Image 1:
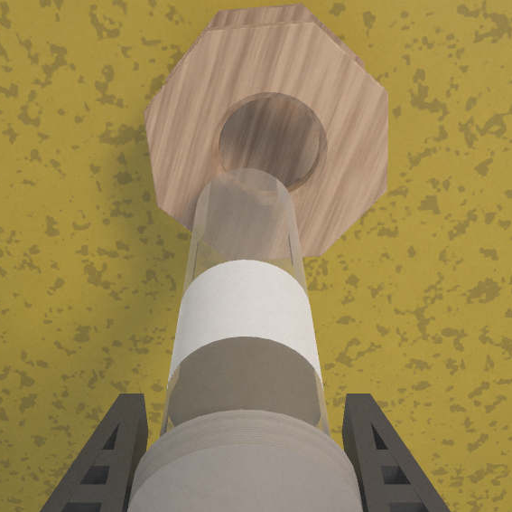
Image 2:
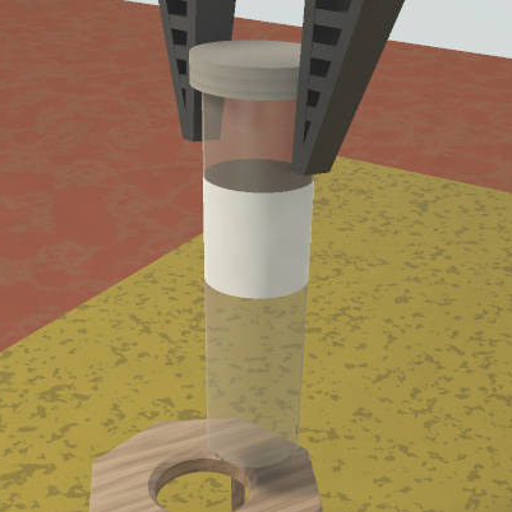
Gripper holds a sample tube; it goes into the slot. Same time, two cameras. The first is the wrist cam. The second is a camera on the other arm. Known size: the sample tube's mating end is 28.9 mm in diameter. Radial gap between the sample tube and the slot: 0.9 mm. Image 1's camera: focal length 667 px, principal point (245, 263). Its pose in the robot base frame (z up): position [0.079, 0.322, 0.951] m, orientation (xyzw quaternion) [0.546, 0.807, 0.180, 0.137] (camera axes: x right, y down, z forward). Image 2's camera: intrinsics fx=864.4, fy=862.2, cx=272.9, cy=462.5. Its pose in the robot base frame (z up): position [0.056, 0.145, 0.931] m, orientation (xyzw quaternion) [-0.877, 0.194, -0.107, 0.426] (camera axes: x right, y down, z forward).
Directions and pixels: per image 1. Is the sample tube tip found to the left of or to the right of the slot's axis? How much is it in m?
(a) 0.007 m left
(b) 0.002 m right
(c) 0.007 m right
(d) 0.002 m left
a

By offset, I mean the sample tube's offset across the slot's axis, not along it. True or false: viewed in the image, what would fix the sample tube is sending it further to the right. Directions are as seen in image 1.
True

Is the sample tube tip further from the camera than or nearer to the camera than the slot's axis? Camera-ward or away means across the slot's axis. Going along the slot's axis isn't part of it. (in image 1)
Further

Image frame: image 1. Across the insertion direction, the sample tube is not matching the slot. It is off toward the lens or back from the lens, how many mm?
Back from the lens, 16 mm.

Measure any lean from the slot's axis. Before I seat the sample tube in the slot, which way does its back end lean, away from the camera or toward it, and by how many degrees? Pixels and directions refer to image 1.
Away from the camera, by 2.2 degrees.

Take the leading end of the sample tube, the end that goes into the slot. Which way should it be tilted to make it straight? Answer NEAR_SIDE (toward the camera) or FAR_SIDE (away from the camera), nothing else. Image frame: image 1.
FAR_SIDE

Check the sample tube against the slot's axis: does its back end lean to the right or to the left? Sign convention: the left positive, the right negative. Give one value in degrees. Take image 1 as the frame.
-1.4
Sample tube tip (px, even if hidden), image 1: (245, 213)
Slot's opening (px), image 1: (269, 151)
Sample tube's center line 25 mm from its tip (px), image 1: (245, 252)
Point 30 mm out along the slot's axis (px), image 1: (270, 184)
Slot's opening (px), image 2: (202, 482)
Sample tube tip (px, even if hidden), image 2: (253, 443)
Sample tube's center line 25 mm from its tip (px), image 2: (254, 374)
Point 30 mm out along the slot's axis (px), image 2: (200, 404)
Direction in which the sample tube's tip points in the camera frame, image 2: [-0.03, 0.82, 0.58]
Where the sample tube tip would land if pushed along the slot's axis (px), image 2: (252, 470)
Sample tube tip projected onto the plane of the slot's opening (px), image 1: (245, 200)

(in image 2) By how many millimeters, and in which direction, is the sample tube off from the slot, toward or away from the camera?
6 mm away from the camera

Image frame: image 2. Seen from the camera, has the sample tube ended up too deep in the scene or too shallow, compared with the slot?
Too deep
